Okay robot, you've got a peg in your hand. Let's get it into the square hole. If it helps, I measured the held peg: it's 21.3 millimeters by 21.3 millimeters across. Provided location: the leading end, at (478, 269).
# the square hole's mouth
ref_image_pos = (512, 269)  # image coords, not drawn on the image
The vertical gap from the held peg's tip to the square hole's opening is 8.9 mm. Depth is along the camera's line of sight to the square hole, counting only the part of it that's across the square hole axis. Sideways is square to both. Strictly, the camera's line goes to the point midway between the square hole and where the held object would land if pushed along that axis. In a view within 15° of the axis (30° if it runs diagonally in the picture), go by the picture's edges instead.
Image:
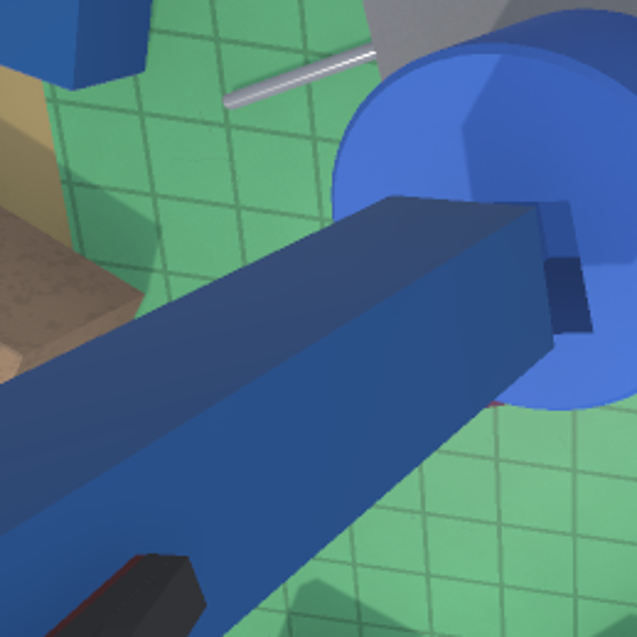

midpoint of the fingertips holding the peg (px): (13, 570)
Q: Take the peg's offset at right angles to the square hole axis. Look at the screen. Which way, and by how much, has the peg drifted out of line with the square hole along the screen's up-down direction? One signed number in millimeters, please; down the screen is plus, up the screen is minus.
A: -2.9 mm
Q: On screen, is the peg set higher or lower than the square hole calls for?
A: higher
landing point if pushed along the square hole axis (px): (509, 245)
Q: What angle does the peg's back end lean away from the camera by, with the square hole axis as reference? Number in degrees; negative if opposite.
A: +5
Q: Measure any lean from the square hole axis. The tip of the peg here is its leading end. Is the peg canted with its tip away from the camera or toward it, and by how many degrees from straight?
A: Tip toward the camera, 5°
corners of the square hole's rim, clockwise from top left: (427, 203), (569, 200), (593, 333), (457, 335)
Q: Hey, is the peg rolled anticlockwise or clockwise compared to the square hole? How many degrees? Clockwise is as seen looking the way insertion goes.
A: 4° clockwise
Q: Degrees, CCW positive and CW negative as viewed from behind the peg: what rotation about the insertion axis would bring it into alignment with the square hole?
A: 4°
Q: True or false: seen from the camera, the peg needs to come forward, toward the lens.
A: False
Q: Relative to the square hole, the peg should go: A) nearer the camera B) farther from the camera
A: B
